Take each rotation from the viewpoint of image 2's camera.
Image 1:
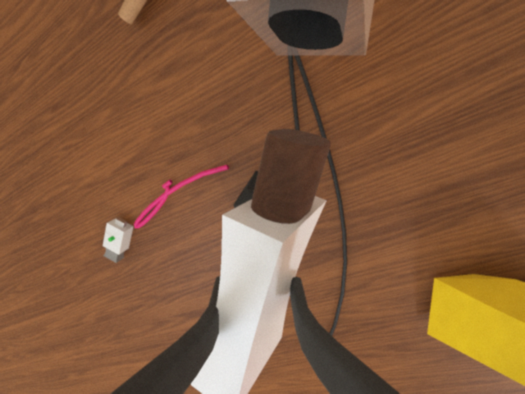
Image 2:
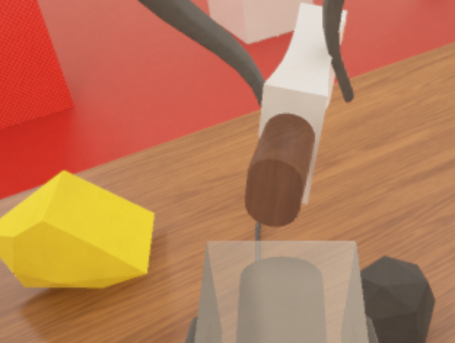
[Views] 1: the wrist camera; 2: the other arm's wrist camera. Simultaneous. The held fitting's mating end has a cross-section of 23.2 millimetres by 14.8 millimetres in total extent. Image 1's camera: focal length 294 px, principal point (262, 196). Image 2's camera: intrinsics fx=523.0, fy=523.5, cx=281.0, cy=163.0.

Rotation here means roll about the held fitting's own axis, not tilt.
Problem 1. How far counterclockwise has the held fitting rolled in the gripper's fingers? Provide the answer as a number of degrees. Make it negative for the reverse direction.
-28.0
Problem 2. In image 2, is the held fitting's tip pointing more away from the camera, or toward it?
toward
